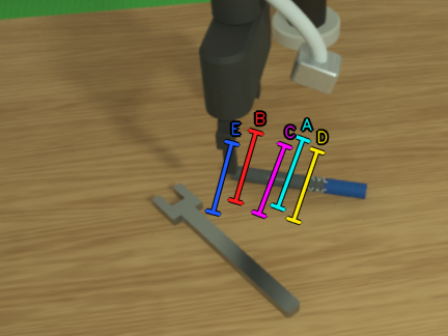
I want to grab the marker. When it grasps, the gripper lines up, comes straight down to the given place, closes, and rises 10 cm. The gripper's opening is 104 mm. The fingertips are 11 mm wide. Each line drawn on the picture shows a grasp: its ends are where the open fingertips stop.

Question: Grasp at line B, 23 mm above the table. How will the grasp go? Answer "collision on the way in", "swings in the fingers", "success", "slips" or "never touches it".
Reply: never touches it
